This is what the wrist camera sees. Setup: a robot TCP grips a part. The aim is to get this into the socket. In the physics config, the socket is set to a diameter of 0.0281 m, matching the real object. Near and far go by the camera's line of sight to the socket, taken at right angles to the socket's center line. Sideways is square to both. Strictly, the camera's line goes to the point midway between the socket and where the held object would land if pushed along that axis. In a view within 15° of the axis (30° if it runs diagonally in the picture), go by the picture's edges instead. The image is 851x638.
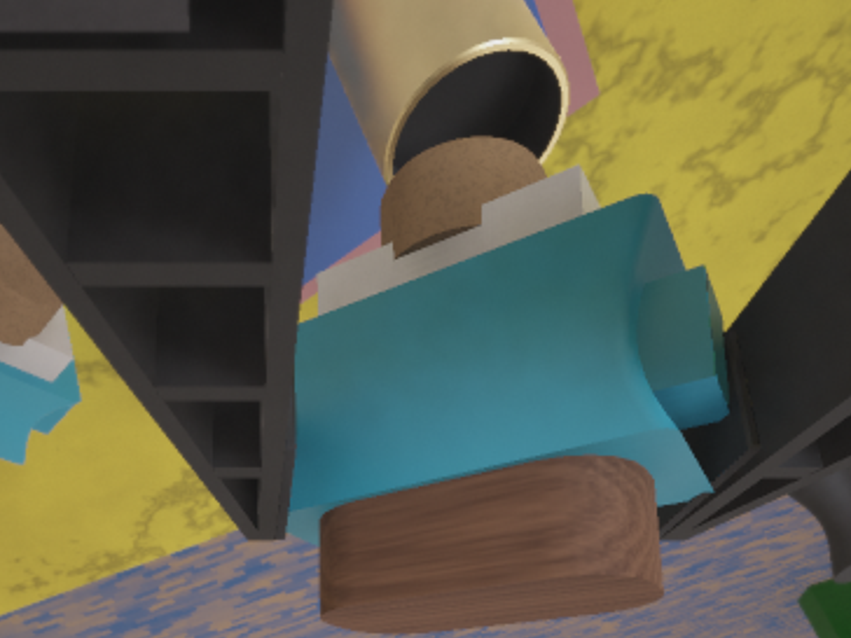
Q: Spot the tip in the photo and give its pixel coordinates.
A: [461, 194]

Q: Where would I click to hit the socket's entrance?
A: [476, 140]

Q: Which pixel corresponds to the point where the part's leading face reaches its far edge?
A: [485, 235]

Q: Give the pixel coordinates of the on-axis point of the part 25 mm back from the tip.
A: [468, 342]

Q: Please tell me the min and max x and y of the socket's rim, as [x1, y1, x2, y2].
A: [393, 50, 561, 216]

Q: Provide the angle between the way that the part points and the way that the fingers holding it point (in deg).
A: 98 degrees

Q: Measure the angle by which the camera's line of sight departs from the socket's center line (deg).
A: 43 degrees

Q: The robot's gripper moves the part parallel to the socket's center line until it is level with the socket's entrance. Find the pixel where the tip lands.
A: [435, 143]

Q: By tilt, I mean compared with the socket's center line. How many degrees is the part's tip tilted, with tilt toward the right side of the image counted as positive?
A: 19°

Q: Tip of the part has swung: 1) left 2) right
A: 2

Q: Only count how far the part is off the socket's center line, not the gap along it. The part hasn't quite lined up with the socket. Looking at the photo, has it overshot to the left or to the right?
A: It has overshot to the left.

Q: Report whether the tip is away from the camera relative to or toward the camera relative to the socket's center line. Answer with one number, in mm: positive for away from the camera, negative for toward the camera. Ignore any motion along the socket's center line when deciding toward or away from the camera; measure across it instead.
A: -5

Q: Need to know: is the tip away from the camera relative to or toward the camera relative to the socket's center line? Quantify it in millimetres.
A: toward, 5 mm

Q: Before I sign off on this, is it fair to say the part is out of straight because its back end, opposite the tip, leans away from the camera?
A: Yes
